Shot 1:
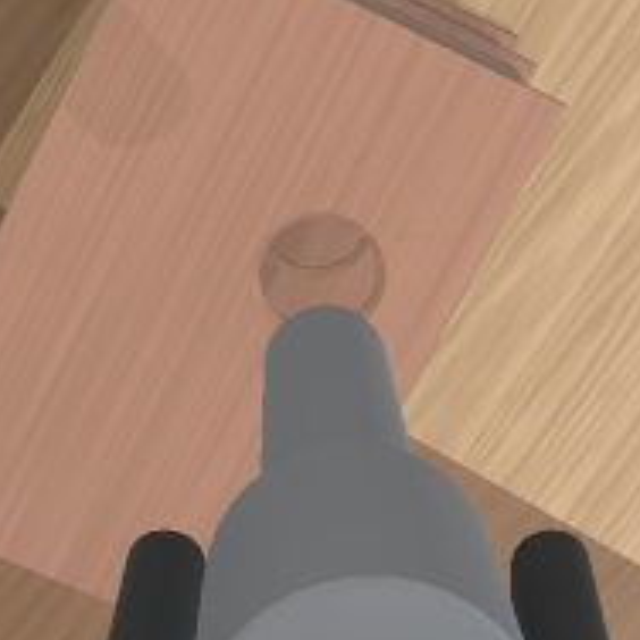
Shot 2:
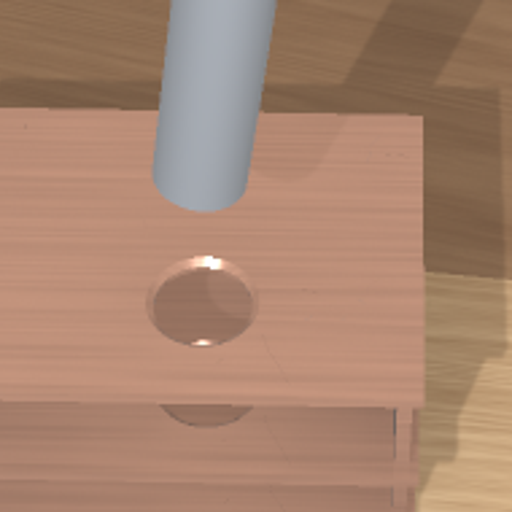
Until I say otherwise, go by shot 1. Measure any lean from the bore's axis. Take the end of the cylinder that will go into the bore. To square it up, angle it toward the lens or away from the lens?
Toward the lens

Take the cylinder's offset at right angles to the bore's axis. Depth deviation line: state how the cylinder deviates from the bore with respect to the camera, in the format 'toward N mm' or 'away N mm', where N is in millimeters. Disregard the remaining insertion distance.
toward 1 mm

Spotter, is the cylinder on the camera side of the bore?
Yes

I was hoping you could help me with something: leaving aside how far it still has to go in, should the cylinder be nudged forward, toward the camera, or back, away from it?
back
